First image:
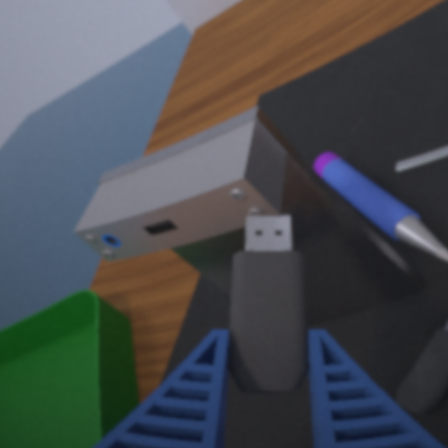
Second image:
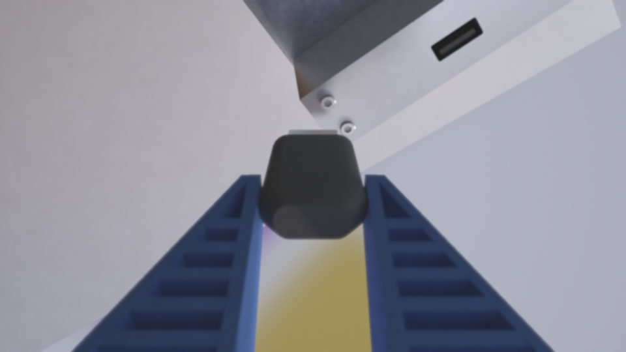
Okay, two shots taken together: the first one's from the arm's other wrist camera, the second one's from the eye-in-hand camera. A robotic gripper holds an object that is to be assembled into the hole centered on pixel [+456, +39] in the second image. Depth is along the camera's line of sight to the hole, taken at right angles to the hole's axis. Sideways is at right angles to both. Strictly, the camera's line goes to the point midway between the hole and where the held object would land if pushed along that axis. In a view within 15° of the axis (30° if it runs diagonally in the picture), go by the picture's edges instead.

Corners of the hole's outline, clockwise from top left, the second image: [429, 46], [475, 16], [484, 33], [439, 62]
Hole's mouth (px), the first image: [160, 227]
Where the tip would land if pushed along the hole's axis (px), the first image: [271, 199]
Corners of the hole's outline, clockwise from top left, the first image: [141, 227], [169, 219], [179, 228], [151, 236]
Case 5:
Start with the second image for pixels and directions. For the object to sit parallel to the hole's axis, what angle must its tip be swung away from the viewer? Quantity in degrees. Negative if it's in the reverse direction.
-13.9
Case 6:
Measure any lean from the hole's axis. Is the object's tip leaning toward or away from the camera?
It's leaning away from the camera.
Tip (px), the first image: [268, 219]
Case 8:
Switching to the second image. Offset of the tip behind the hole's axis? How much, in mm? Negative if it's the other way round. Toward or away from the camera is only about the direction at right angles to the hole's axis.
1
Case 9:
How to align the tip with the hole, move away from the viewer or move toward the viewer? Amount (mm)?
Toward, 1 mm
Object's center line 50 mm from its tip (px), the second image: [313, 220]
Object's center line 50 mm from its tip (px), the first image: [268, 388]
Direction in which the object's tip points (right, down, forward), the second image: [0.00, -0.33, 0.94]
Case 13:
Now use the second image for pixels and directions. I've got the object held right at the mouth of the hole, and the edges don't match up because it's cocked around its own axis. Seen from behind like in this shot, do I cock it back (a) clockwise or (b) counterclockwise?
b
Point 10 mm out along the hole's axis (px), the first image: [152, 249]
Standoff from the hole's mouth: 8 mm
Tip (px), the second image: [313, 138]
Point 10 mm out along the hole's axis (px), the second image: [470, 53]
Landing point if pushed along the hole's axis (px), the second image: [310, 123]
